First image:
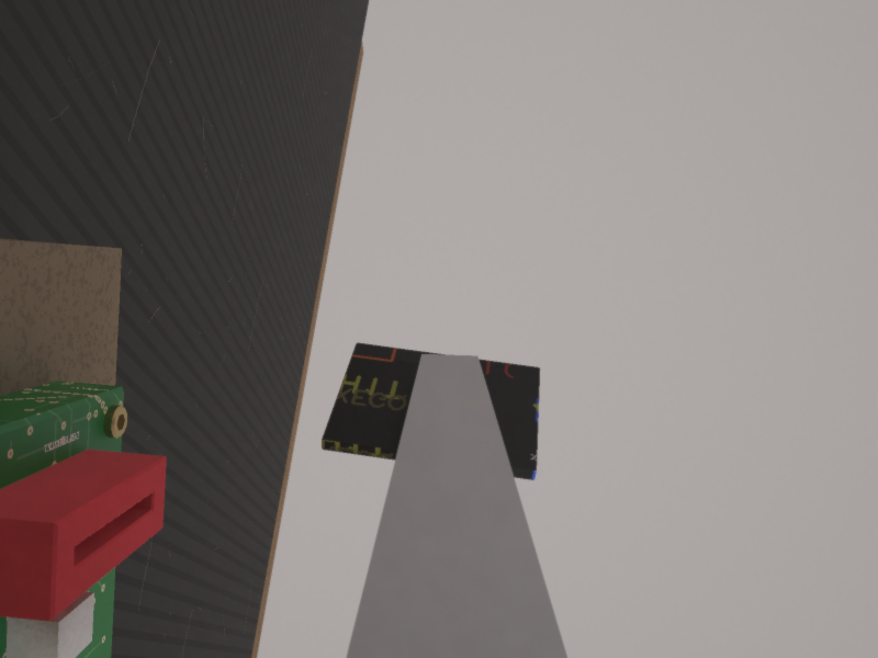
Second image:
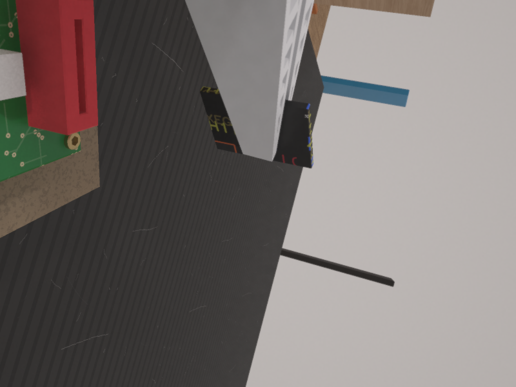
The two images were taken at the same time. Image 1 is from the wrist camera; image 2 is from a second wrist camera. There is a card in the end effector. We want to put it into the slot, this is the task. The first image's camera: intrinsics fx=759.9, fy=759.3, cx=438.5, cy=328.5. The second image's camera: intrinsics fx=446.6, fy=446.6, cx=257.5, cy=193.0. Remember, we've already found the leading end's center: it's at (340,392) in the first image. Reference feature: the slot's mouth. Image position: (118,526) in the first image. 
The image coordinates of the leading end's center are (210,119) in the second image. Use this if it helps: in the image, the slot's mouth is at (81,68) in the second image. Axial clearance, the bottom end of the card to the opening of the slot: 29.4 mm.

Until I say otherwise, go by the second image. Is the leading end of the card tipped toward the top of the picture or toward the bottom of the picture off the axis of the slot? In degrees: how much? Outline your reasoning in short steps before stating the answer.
Leading end at (210,119)
30 mm back along its center line: (304,137)
If it were straight, that would be at (305,139)
The difference has a component of 1.7 px toward the top of the picture
At about 3.55 px/mm, that's 1.7 / 3.55 = 0.5 mm
Its tail end leans asin(0.5 / 30) = 1° that way, so its leading end points toward the bottom of the picture
=> Down, 1 degree

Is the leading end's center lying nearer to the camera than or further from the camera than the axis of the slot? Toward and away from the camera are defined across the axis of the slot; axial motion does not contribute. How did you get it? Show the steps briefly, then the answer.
The second image: leading end at (210,119), slot at (81,68)
The first image: leading end at (340,392), slot at (118,526)
Let g be the gap along the axis, d the offset away from the second image's camera, and s the offset downward in the second image
s ≈ 7.2 mm
In the second image it looks 37.3 mm out along the axis: 0.77 g + 0.63 d - 0.02 s = 37.3
In the first image it looks -24.0 mm across the axis (down is positive): -0.99 d - 0.11 s = -24.0
Solving: g = 29.4 mm, d = 23.4 mm
=> Further

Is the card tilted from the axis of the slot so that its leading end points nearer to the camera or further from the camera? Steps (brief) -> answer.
Leading end at (210,119)
30 mm back along its center line: (304,137)
If it were straight, that would be at (305,139)
The difference has a component of 1.1 px nearer to the camera
At about 0.71 px/mm, that's 1.1 / 0.71 = 1.5 mm
Its tail end leans asin(1.5 / 30) = 3° that way, so its leading end points further from the camera
=> Further

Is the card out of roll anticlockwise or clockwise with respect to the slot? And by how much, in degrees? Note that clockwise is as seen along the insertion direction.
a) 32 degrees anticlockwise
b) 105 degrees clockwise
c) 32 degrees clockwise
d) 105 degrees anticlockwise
a

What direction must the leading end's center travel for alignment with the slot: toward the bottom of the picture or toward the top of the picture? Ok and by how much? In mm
Up, 7.2 mm

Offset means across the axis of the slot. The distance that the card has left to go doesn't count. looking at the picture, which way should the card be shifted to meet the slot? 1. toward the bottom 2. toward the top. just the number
2
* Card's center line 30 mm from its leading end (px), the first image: (525,418)
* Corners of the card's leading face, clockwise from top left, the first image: (356,342), (356,351), (321,449), (321,439)
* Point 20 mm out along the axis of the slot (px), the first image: (252,539)
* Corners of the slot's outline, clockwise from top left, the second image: (75,19), (82,19), (87,112), (80,114)
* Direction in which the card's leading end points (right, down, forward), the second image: [-0.92, -0.22, 0.32]
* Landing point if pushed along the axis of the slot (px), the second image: (127,102)
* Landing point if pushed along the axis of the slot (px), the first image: (161,376)
